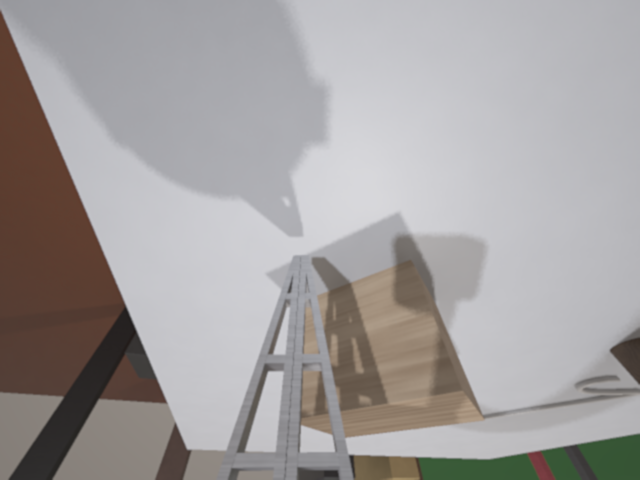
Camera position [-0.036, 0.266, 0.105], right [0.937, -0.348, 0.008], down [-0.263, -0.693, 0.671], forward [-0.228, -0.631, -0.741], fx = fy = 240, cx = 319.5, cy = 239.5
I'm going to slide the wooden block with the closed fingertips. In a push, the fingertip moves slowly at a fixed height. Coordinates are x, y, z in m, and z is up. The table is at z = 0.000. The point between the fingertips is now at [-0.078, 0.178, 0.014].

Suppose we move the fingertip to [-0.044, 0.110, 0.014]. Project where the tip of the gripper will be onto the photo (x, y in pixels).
[385, 310]

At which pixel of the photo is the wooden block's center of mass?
[375, 352]

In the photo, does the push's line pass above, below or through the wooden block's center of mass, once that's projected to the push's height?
Above it

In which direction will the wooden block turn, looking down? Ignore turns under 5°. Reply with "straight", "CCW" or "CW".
CW
